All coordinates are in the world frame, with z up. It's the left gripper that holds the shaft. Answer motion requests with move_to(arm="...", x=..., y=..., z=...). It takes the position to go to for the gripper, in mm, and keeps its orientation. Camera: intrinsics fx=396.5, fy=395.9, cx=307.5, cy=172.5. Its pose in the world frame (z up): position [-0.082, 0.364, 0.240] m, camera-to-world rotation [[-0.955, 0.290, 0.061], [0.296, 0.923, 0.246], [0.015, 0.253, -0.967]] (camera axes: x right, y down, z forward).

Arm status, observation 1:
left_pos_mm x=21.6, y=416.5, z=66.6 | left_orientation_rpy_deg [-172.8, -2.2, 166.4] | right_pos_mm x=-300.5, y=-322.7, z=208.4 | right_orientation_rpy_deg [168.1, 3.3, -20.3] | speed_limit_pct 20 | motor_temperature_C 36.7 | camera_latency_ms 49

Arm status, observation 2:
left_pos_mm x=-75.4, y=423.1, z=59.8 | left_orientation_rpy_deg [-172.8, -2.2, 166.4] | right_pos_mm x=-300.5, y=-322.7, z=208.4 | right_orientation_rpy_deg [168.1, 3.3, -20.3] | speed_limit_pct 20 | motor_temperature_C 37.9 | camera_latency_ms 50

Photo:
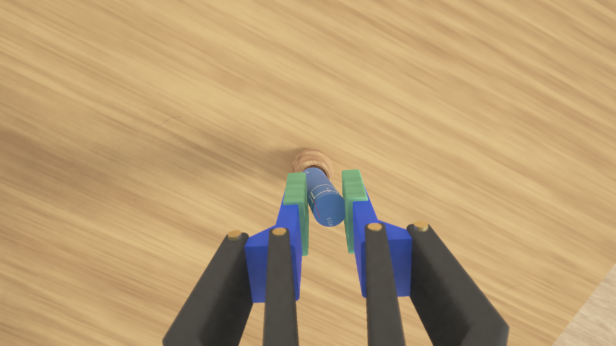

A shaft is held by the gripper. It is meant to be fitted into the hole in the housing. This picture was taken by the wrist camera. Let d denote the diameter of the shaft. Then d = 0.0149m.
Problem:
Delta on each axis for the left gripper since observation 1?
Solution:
x=-97.0, y=6.6, z=-6.8
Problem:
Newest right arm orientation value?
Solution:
[168.1, 3.3, -20.3]
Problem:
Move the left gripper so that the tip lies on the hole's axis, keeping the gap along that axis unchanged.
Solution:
move_to(arm="left", x=-75.7, y=424.8, z=59.8)
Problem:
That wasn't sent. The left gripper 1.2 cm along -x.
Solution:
move_to(arm="left", x=-87.4, y=423.1, z=59.8)
